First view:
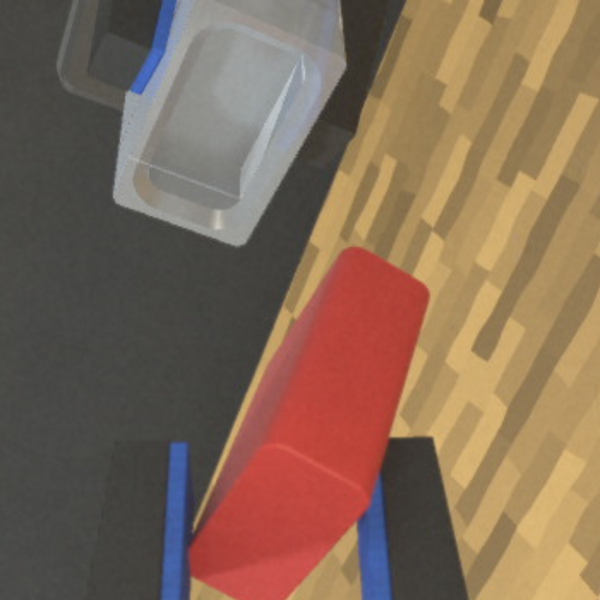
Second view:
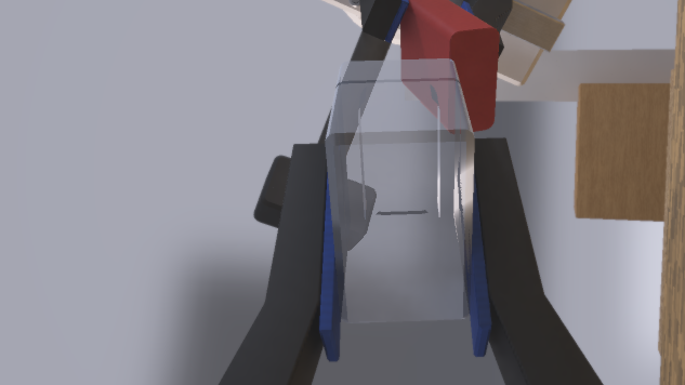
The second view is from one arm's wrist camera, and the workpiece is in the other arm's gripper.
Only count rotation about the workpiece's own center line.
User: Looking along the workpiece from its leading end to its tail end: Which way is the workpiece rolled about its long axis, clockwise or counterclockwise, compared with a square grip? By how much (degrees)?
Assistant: 26 deg counterclockwise

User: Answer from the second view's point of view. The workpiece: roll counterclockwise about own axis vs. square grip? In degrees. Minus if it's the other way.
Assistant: 26

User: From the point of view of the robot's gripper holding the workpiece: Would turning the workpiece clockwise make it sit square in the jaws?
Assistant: no

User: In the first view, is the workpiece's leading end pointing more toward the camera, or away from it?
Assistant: away

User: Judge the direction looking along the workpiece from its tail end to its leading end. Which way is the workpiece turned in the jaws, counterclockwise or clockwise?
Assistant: clockwise

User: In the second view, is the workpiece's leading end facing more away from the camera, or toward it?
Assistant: toward
